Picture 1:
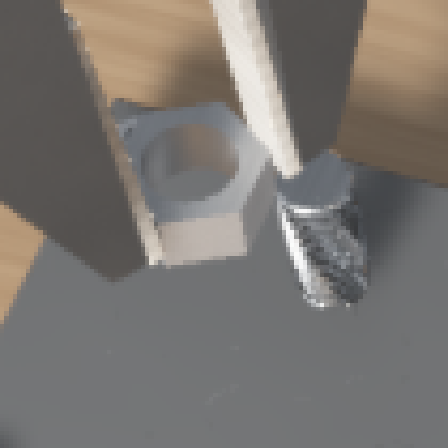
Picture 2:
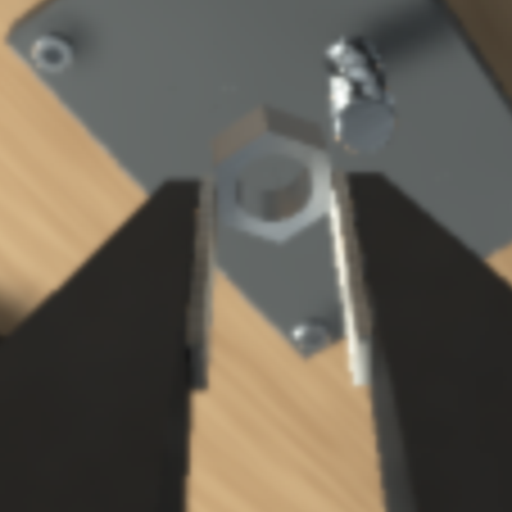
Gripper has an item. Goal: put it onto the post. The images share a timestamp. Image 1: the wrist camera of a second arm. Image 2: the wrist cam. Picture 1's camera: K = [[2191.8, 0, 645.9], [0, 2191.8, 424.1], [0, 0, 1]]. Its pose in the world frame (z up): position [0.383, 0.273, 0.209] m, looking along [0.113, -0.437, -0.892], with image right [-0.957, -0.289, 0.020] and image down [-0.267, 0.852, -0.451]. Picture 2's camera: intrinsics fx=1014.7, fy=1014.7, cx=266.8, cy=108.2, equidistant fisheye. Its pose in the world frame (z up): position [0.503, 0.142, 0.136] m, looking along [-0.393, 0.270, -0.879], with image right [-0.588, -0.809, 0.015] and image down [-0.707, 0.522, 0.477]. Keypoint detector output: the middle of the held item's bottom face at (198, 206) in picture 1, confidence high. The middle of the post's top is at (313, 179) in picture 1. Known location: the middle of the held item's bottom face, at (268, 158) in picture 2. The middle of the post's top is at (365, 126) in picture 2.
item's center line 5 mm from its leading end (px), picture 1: (192, 174)
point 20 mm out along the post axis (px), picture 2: (383, 218)
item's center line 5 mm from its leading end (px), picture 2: (272, 180)
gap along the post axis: 6.7 mm
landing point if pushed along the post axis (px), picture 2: (268, 130)
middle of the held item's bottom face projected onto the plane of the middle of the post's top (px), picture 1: (209, 244)
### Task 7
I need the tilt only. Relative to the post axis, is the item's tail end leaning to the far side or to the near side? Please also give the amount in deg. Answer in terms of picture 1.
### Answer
3° to the far side
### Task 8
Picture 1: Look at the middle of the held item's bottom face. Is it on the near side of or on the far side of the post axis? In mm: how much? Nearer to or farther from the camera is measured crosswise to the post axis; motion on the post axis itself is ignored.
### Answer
4.6 mm to the near side
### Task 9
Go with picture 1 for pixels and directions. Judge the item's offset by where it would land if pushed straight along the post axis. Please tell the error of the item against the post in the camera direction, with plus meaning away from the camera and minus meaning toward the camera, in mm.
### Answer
-4.6 mm
